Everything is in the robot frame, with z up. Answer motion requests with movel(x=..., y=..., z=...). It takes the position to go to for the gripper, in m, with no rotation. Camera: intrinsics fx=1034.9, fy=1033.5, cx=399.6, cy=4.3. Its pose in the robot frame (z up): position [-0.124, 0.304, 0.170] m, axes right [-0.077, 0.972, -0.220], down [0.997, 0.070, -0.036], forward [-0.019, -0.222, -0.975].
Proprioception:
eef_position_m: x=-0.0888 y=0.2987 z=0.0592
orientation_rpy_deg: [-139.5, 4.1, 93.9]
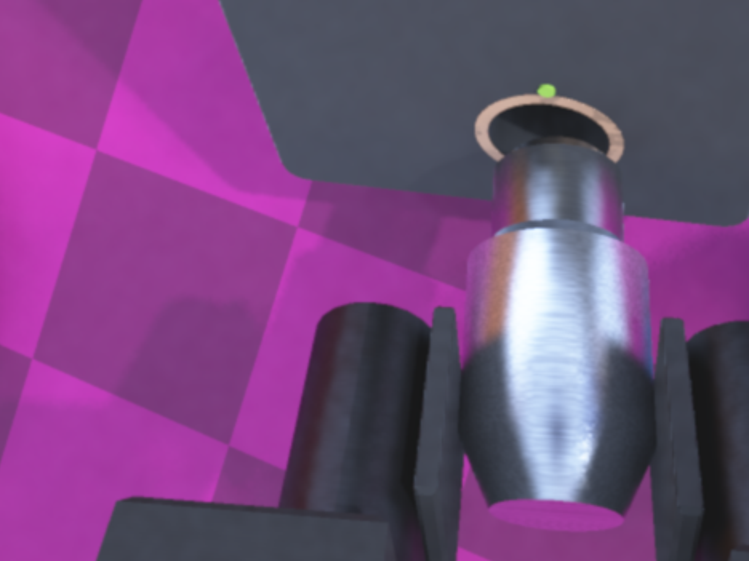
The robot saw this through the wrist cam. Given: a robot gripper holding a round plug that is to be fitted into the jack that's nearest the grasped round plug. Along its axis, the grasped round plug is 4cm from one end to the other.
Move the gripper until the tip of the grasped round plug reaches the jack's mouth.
movel(x=-0.0906, y=0.2970, z=0.0536)
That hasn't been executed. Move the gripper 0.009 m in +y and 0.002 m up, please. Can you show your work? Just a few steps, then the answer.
Now at x=-0.0888 y=0.2987 z=0.0592
Move by x=0.0000 y=0.0090 z=0.0020
x: -0.0888 + 0.0000 = -0.0888
y: 0.2987 + 0.0090 = 0.3077
z: 0.0592 + 0.0020 = 0.0612
=> movel(x=-0.0888, y=0.3077, z=0.0612)
